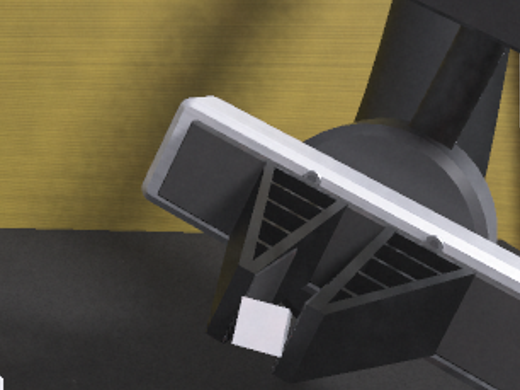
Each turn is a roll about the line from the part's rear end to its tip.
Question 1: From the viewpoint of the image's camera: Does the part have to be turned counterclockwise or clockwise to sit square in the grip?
Clockwise

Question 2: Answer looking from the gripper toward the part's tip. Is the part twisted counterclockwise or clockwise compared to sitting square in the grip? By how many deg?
Clockwise, 16 degrees
